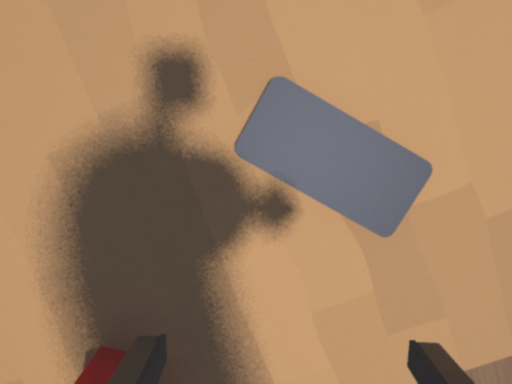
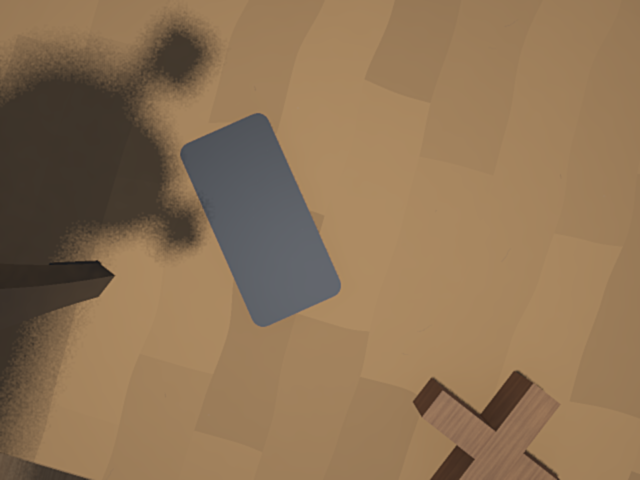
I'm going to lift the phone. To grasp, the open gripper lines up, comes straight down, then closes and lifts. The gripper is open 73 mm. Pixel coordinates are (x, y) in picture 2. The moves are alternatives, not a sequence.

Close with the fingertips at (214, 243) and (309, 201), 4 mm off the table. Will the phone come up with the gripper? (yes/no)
yes

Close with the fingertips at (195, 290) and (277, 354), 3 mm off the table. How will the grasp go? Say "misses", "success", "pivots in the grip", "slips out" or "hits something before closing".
misses

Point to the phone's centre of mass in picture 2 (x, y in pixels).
(261, 219)
